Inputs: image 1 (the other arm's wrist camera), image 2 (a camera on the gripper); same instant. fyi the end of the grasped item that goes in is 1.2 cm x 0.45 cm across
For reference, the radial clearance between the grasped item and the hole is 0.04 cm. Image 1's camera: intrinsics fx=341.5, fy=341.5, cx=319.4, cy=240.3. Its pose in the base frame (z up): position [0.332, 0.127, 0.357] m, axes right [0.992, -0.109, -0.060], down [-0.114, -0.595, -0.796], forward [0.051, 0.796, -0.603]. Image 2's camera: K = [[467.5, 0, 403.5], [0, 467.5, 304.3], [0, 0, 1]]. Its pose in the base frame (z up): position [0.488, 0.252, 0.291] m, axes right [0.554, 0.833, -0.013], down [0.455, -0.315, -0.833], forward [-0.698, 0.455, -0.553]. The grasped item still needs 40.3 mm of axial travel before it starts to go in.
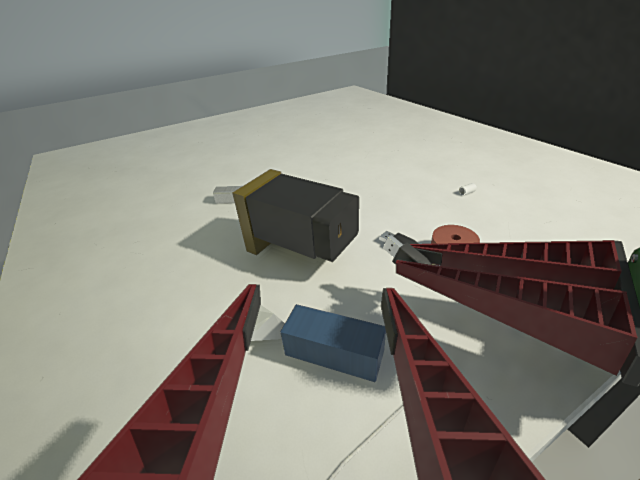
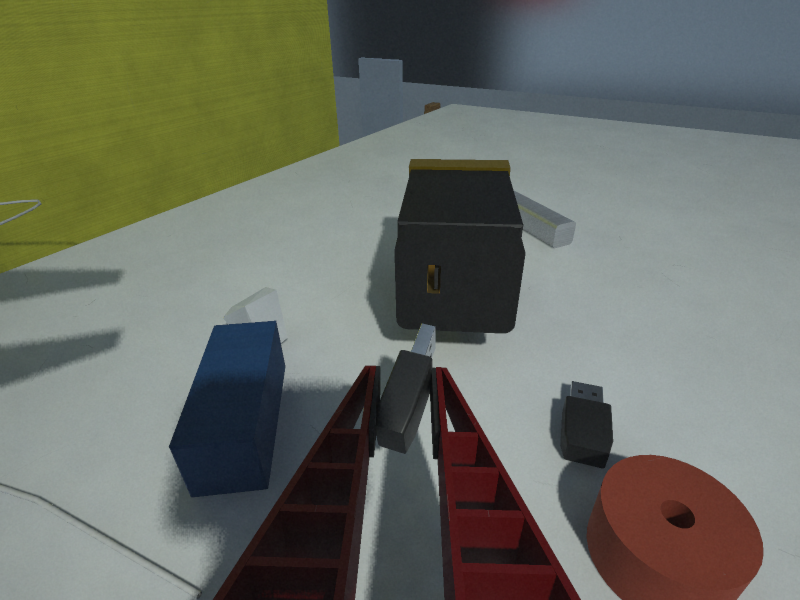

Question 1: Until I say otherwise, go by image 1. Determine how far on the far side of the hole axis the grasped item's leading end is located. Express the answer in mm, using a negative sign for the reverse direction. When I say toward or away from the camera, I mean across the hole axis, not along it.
-2.0

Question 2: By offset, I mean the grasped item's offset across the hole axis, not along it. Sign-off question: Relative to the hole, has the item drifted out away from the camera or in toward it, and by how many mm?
In toward the camera, 2.0 mm

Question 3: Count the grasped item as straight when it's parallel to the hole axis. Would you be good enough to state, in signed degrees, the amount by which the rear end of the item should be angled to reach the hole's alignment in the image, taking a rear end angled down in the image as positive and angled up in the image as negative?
-22.2°

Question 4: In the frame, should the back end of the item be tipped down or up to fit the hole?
up

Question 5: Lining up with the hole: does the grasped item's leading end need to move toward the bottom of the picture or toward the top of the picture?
down

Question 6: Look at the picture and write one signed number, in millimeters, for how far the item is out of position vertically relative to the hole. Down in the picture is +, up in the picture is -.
-2.5 mm
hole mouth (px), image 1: (339, 230)
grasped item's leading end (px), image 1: (386, 241)
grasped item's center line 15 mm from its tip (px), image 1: (402, 254)
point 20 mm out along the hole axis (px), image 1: (362, 237)
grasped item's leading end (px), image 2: (428, 335)
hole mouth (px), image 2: (433, 279)
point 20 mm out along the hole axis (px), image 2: (431, 308)
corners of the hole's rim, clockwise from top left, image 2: (427, 264), (441, 265), (440, 293), (426, 293)
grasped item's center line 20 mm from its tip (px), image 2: (408, 389)
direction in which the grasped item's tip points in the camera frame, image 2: [0.32, -0.75, 0.58]
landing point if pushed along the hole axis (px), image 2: (434, 272)
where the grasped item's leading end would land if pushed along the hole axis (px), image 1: (339, 226)
